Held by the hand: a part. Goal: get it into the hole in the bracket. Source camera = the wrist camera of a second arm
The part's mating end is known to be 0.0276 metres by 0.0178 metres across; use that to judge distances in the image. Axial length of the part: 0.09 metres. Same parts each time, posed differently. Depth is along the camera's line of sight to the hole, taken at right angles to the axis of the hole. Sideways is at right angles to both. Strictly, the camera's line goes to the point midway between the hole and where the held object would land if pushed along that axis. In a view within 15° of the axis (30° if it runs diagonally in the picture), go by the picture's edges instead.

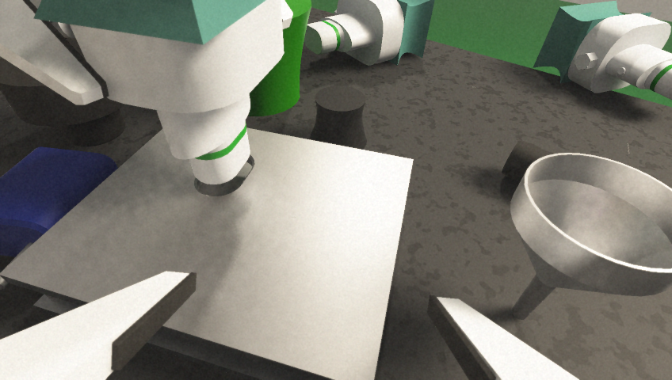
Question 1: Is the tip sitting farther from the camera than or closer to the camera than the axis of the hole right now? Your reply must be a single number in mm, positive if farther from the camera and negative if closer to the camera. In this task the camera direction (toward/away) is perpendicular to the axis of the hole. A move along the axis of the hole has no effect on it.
0.0
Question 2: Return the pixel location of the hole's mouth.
(225, 171)
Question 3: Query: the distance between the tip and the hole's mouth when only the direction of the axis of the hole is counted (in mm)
4.6 mm

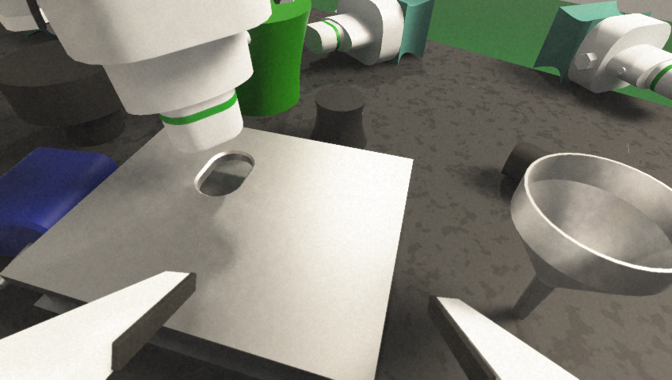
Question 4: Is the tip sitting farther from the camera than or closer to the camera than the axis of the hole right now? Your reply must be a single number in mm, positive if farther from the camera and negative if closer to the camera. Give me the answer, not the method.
2.1
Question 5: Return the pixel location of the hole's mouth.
(225, 171)
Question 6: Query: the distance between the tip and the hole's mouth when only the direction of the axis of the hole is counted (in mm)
18.1 mm

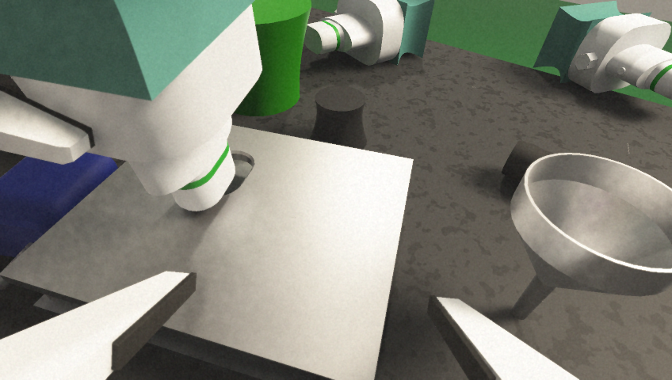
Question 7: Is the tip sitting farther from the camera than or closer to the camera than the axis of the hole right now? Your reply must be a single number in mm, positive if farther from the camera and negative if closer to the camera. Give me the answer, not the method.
-10.3
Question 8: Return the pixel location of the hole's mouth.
(225, 171)
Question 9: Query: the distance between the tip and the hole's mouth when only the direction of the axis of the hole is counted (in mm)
4.3 mm

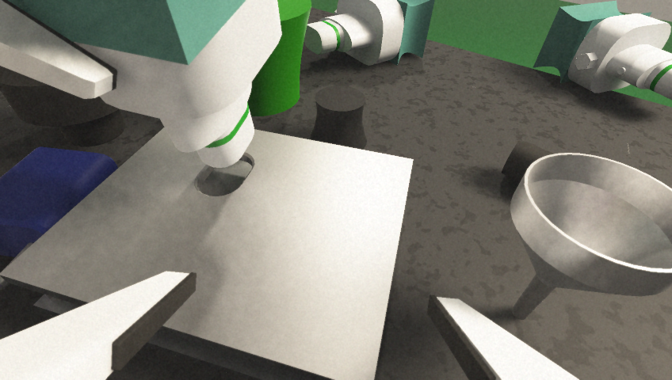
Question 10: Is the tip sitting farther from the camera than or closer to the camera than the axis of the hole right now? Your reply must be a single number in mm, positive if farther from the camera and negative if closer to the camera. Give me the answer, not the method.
5.5
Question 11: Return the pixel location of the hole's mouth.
(225, 171)
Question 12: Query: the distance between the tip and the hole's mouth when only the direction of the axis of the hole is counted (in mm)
9.9 mm

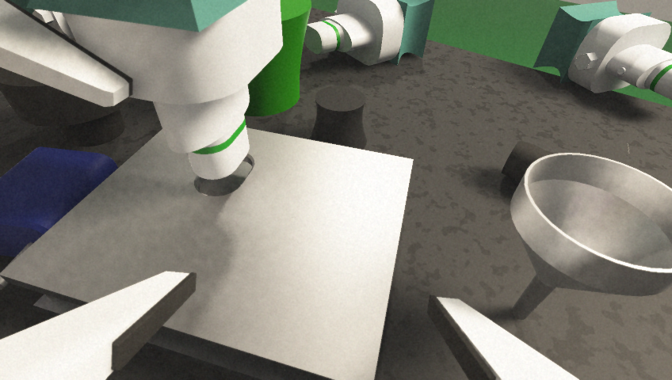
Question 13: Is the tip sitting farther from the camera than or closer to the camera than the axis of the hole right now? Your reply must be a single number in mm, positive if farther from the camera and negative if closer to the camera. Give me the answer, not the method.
0.0
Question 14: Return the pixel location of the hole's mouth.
(225, 171)
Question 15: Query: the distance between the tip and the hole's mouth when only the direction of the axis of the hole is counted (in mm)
7.2 mm

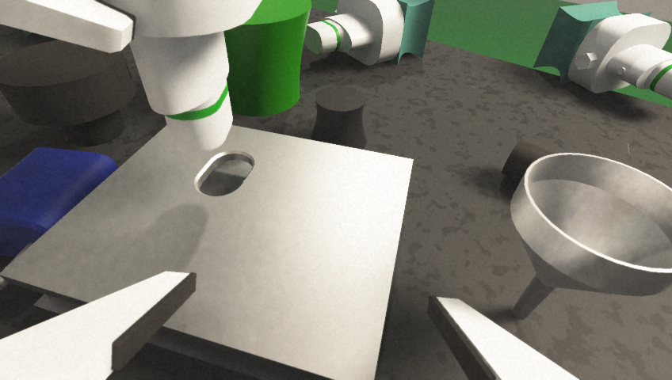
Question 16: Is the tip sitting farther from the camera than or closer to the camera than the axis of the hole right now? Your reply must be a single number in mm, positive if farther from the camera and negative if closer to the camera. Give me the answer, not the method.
-6.1
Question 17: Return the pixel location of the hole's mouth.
(225, 171)
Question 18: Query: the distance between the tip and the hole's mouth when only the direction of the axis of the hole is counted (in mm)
24.8 mm
